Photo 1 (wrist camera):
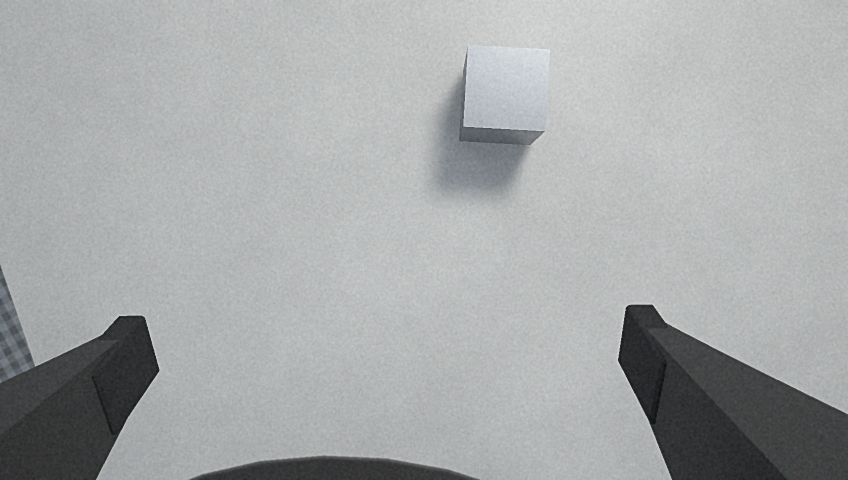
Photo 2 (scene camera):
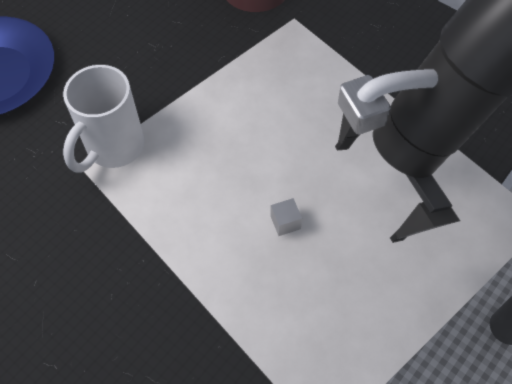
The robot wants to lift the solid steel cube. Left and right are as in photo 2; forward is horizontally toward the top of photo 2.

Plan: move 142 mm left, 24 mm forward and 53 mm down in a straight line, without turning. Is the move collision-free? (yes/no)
yes
